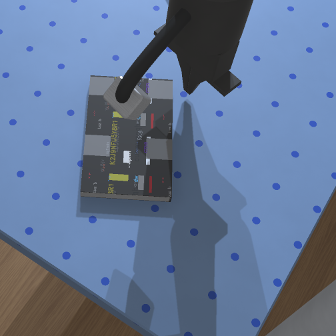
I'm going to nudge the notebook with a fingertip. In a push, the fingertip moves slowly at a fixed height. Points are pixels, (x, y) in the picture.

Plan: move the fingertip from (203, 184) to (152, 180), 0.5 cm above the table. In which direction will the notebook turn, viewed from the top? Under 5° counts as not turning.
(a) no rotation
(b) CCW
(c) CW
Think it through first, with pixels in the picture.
In the picture, it goes mostly left.
The center of mass is at (128, 135).
The push's line passes below the center of mass.
Pushing left, below the center of mass, turns it clockwise.
Answer: c
